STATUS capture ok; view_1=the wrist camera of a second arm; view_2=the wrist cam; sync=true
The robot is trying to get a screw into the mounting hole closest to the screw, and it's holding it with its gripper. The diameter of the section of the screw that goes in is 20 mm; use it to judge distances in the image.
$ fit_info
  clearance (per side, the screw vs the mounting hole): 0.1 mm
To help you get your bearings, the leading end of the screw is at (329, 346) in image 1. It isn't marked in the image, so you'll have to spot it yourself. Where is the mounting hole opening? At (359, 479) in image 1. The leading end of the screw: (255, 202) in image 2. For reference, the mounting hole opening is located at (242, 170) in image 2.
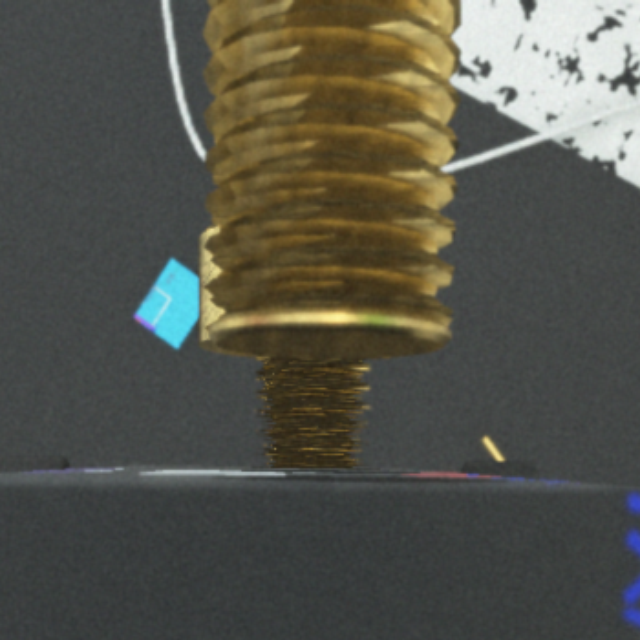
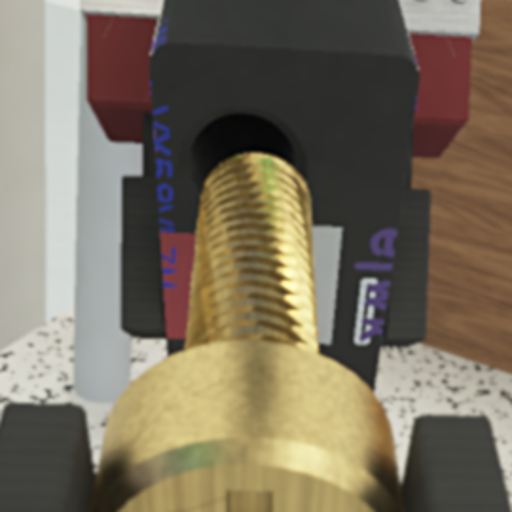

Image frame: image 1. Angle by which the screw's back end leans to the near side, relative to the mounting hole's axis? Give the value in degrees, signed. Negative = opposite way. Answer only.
0
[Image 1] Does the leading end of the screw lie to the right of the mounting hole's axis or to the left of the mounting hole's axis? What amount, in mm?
left, 2.5 mm
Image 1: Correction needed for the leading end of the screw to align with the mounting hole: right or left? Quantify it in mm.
right, 2.5 mm
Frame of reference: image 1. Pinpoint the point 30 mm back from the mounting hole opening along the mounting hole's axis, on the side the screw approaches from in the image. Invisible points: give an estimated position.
(365, 90)
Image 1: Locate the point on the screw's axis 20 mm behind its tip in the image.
(332, 84)
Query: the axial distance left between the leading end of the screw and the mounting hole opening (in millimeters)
10.5 mm
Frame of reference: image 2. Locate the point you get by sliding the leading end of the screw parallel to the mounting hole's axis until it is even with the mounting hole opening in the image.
(256, 173)
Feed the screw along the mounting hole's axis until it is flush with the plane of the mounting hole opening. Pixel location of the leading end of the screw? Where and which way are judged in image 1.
(327, 478)
